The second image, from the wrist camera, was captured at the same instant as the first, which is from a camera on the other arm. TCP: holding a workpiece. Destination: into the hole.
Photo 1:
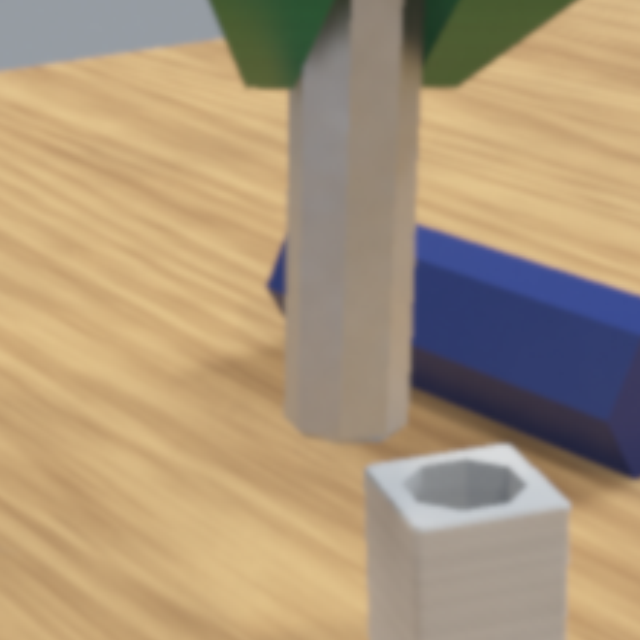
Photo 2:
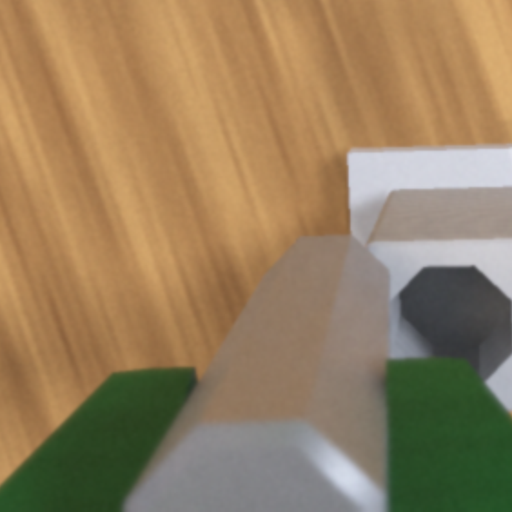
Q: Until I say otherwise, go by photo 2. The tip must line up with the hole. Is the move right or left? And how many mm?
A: 14 mm right
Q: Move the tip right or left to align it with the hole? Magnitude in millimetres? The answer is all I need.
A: 14 mm right
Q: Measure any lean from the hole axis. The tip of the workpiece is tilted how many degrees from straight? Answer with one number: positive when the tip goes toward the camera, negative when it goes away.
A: -5°
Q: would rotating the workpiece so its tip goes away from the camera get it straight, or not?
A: no
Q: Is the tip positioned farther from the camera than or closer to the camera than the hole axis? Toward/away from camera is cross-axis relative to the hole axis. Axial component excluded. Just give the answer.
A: Closer
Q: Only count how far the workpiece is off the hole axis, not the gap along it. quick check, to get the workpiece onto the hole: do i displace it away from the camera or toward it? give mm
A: away from the camera, 2 mm
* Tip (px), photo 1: (345, 428)
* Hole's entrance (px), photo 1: (464, 484)
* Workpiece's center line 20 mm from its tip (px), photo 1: (350, 257)
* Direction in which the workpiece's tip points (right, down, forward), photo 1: [-0.05, 0.92, 0.38]
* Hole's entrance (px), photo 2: (451, 327)
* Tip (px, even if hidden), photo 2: (328, 296)
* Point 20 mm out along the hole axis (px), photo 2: (445, 393)
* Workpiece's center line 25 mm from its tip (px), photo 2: (309, 361)
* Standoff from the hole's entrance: 7 mm
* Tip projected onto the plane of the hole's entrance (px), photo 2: (336, 279)
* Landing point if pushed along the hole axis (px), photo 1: (347, 481)
